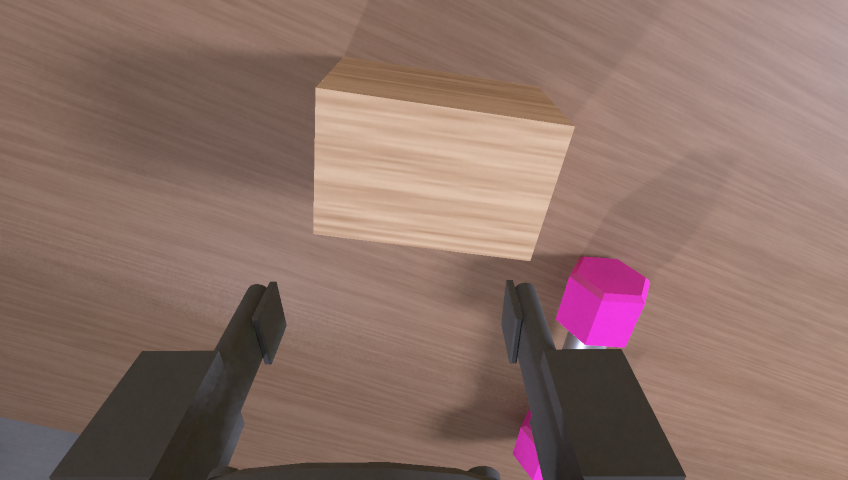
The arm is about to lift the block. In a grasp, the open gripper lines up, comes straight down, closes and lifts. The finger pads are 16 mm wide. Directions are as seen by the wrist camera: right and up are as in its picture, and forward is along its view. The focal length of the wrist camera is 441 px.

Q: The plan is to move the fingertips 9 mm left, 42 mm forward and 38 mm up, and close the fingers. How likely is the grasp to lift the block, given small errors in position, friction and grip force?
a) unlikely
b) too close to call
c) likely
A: a
